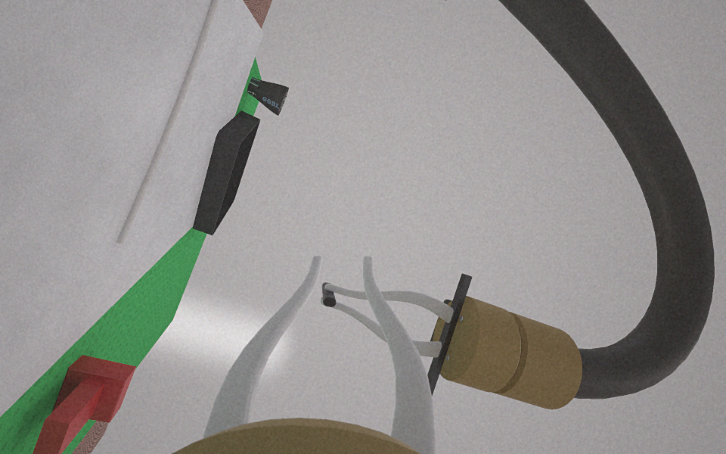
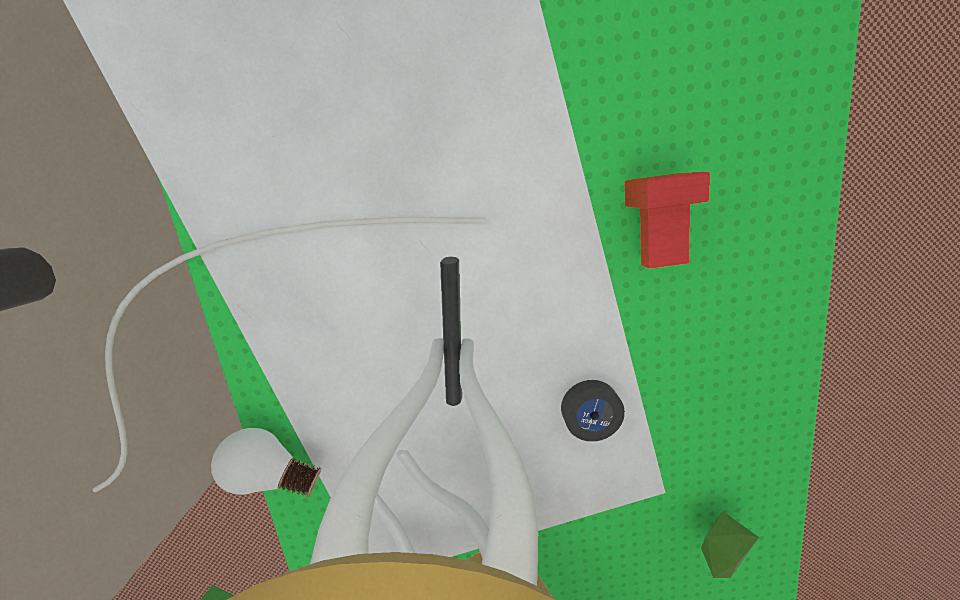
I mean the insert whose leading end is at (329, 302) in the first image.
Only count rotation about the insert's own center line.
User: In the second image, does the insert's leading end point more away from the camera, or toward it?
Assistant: away
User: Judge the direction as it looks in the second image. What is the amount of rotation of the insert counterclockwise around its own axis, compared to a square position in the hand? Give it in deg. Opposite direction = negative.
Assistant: -8
